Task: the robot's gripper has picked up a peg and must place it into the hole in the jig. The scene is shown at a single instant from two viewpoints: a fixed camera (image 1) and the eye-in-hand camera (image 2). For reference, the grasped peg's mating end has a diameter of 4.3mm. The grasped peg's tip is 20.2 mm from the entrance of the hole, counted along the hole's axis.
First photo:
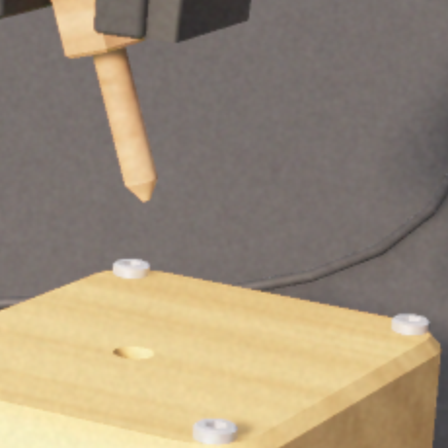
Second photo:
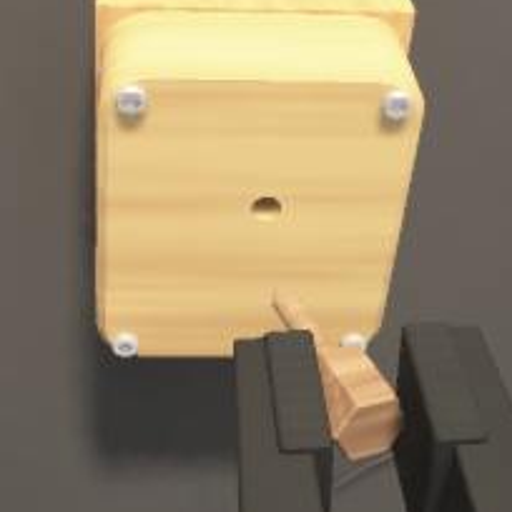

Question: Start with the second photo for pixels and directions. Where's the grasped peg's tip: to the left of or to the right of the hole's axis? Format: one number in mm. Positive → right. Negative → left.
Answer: 0
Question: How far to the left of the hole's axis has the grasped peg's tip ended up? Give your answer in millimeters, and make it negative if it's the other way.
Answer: 0
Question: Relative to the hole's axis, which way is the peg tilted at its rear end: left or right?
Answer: right
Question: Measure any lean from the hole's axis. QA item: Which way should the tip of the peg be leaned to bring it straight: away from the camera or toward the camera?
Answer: The tip should be leaned 2° toward the camera.
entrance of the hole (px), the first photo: (133, 352)
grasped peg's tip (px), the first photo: (146, 200)
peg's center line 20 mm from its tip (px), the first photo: (108, 48)
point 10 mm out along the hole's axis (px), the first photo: (138, 277)
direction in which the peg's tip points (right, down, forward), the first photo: [0.22, 0.97, 0.13]
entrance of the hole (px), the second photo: (266, 208)
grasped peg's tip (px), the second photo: (277, 289)
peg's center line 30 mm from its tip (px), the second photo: (366, 421)
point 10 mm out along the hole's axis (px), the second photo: (272, 246)
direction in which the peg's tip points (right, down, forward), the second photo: [-0.33, -0.43, 0.84]
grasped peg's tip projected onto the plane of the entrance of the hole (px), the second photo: (264, 208)
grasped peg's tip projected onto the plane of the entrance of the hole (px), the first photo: (135, 353)
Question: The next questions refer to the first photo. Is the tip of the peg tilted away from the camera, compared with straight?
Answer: No
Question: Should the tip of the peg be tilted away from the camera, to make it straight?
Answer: Yes
